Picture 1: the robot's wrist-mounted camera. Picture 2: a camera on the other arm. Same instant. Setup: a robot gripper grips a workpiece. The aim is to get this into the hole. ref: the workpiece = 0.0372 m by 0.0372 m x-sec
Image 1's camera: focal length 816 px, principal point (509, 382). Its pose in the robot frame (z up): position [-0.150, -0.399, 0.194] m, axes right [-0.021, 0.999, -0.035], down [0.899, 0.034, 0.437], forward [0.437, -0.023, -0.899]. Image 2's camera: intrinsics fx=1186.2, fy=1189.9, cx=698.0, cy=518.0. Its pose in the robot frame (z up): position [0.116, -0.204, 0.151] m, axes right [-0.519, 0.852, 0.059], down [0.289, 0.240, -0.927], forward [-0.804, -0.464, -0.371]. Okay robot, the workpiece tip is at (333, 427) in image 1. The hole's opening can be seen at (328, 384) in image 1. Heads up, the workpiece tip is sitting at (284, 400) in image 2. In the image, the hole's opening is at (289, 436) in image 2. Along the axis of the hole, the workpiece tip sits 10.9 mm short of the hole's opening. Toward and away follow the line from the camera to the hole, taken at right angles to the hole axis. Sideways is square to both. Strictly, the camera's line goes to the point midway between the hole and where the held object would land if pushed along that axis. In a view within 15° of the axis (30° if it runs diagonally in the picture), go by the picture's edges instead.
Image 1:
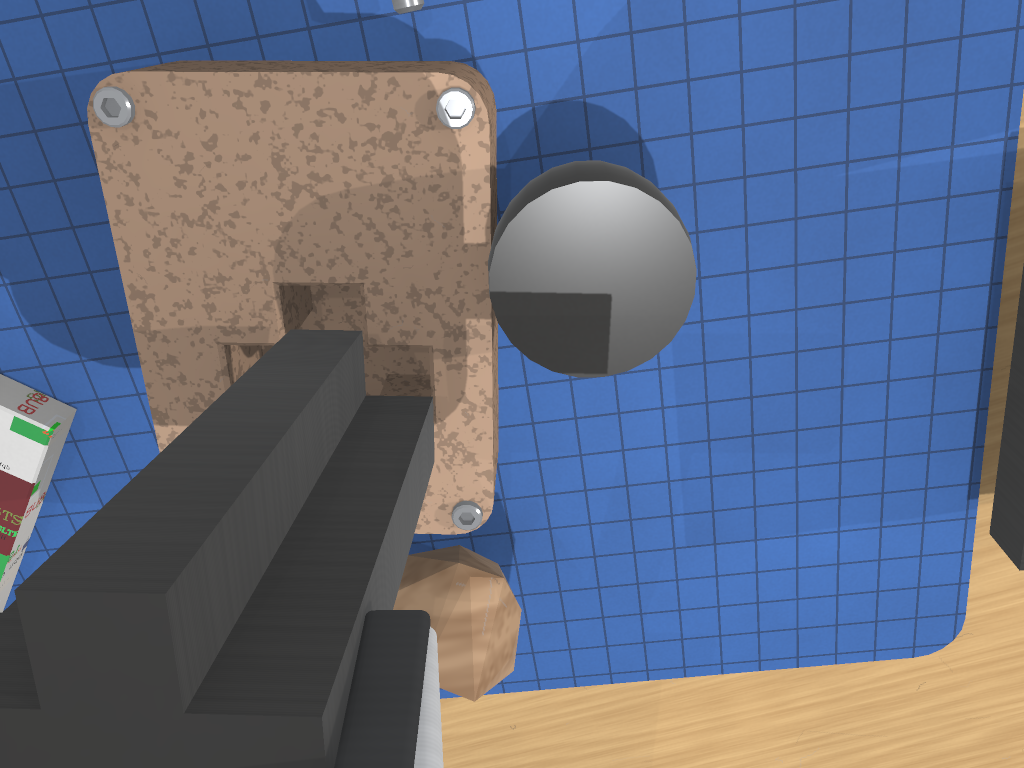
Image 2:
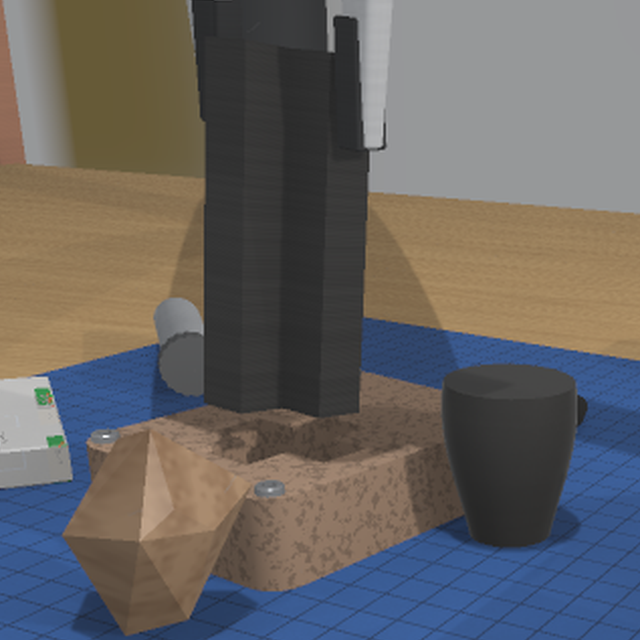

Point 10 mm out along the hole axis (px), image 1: (315, 408)
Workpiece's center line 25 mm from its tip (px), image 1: (295, 488)
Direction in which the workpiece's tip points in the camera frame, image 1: [0.03, -0.33, 0.94]
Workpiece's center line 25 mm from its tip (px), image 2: (287, 298)
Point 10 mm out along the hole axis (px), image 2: (287, 398)
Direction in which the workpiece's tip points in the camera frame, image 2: [-0.12, 0.95, 0.28]
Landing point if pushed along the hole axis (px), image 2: (287, 442)
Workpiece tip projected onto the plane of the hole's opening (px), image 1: (346, 400)
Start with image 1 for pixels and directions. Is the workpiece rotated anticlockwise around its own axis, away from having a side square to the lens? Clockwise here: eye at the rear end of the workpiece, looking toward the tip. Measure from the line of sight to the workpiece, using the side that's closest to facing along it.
Yes
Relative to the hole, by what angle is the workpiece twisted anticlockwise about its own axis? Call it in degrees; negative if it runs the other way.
0
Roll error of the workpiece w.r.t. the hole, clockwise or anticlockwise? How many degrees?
0°
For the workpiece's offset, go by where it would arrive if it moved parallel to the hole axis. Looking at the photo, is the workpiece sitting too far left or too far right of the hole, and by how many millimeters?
Too far right, 4 mm
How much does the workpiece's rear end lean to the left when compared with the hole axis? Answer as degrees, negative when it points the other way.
3
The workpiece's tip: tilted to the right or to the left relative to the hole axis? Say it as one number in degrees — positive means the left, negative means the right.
-3
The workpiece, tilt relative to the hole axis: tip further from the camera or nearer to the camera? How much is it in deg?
Further, 6°
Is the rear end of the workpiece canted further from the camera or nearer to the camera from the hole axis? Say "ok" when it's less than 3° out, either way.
Nearer
